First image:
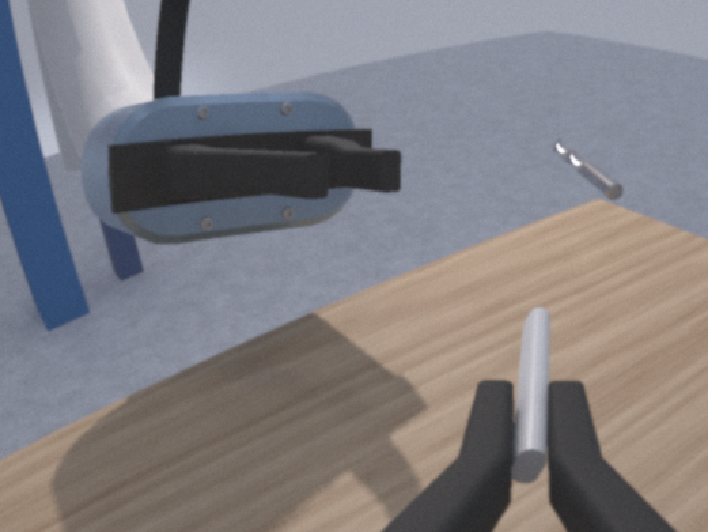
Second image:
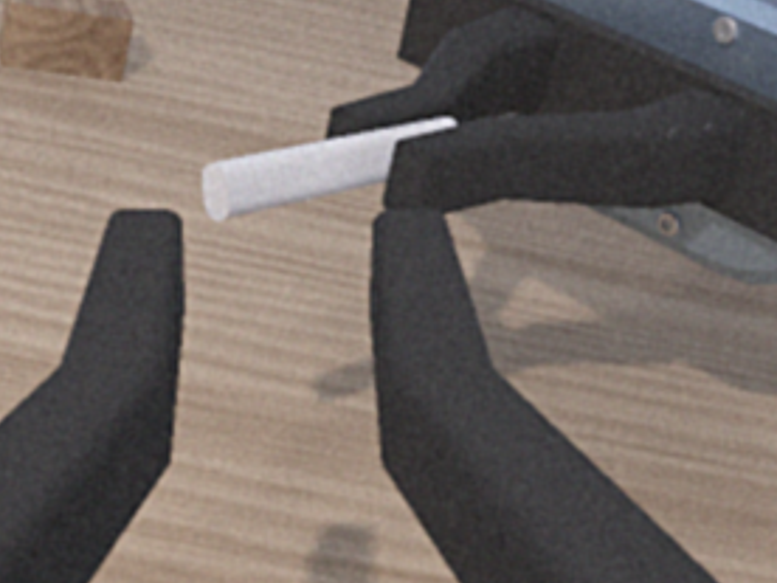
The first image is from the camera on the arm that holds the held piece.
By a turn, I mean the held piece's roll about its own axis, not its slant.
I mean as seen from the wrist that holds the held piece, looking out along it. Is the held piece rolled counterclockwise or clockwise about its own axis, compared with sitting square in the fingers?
clockwise
